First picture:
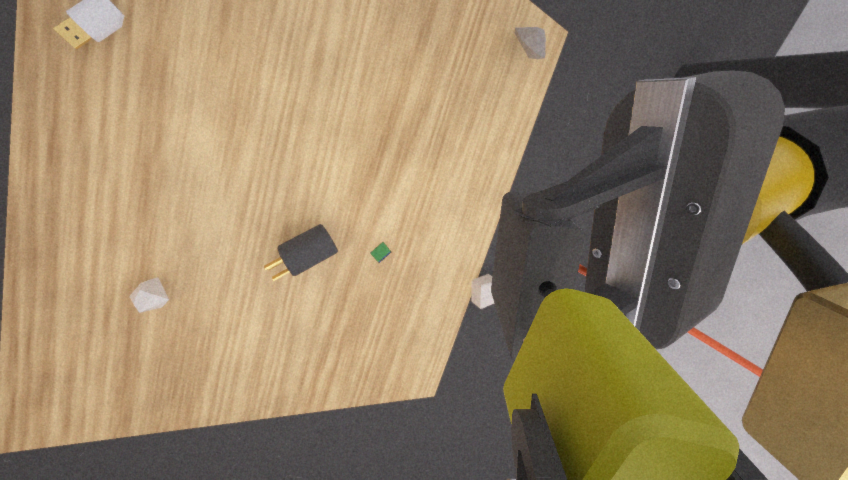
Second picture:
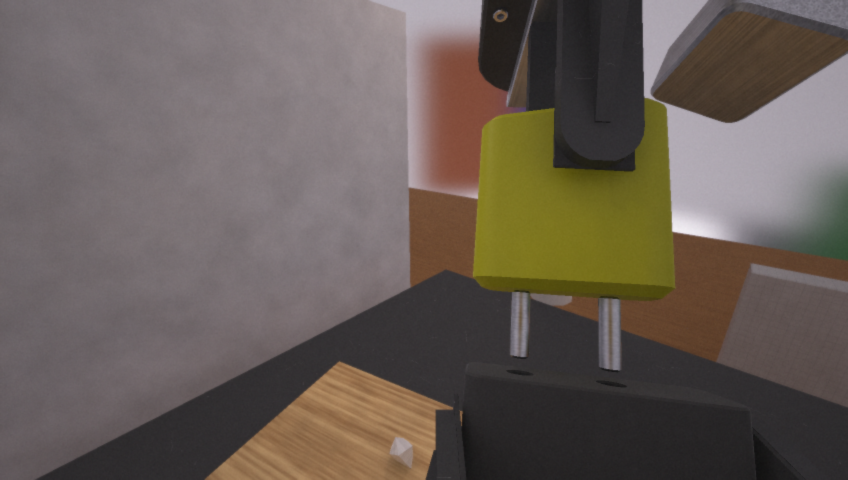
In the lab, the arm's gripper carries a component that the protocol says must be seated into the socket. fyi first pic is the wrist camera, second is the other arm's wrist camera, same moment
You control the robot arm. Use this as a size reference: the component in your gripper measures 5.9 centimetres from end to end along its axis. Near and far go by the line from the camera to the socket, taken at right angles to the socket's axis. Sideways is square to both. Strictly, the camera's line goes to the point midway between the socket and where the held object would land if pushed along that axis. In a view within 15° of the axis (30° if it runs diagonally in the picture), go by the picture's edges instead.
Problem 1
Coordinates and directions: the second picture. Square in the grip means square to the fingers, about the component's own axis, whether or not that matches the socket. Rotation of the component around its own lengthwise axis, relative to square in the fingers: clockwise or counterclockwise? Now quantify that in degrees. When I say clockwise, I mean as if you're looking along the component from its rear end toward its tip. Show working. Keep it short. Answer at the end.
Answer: Across its tip, its midline runs from (509, 356) to (621, 372)
Square in the fingers, that would run from (510, 358) to (616, 369)
So it's rolled about 17° clockwise
So: clockwise, 17 deg
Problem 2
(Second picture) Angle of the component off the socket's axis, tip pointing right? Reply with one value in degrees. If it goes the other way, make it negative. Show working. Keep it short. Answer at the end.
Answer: Tip at (562, 363)
30 mm back along its center line: (564, 234)
If it were straight, that would be at (564, 234)
The difference has a component of 0.0 px right
At about 4.47 px/mm, that's 0.0 / 4.47 = 0.0 mm
Its rear end leans asin(0.0 / 30) = 0° that way
So: 0
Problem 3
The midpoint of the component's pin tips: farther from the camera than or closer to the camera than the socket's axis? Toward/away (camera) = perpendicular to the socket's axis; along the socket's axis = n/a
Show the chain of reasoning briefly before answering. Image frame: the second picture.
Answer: The second picture: tip at (562, 363), socket at (564, 378)
The first picture: tip at (539, 317), socket at (542, 313)
Let g be the gap along the axis, d the offset away from the second picture's camera, and s the offset to the right in the second picture
s ≈ -0.5 mm
In the second picture it looks 2.9 mm out along the axis: 0.99 g + 0.16 d = 2.9
In the first picture it looks -1.6 mm across the axis (right is positive): -0.71 d + 0.71 s = -1.6
Solving: g = 2.6 mm, d = 1.8 mm
So: farther
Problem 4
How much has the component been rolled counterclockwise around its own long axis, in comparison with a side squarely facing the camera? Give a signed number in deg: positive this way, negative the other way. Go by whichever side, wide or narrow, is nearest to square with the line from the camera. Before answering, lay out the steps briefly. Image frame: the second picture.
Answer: Across its tip, its midline runs from (509, 356) to (621, 372)
Square to the camera, that would run from (509, 356) to (621, 372)
So it's rolled about 0°
So: 0
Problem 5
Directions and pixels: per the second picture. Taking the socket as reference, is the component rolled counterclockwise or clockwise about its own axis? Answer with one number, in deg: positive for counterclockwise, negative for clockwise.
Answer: -13
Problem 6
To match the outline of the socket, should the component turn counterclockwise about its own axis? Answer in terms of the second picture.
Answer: yes
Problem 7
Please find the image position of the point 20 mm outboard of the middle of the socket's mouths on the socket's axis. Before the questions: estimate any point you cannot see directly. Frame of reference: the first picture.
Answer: (562, 353)
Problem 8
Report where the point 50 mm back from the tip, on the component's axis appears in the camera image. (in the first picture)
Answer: (612, 466)
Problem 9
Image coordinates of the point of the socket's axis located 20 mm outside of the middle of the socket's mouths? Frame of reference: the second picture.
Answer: (565, 286)
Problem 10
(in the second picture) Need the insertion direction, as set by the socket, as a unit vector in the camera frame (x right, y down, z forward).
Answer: [-0.09, 0.98, -0.18]
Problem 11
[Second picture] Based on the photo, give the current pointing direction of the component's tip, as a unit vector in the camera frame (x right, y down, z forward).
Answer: [-0.09, 0.98, -0.18]
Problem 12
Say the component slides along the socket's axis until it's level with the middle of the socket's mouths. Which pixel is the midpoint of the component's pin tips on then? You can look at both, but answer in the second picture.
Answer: (562, 376)
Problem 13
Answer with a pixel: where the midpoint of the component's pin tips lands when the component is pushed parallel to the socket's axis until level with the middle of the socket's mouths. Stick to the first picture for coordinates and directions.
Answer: (536, 313)
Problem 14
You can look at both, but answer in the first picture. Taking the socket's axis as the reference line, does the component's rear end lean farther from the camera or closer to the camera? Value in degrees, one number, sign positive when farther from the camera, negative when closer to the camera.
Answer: 0
